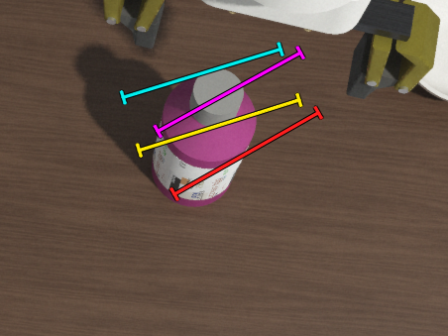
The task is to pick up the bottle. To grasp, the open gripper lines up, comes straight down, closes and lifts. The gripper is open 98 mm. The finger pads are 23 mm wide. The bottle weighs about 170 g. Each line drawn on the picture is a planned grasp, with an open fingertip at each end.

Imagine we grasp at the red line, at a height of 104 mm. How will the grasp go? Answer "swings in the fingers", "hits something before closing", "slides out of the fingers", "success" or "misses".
misses
